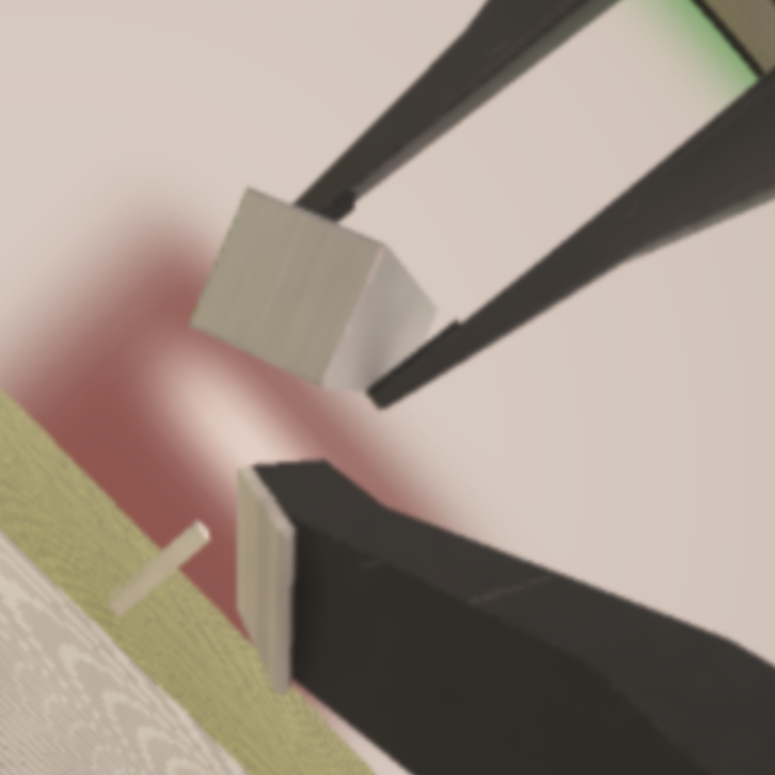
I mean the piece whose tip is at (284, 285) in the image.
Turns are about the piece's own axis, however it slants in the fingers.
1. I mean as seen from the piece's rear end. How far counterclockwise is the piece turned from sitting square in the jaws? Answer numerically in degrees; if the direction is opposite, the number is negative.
-28
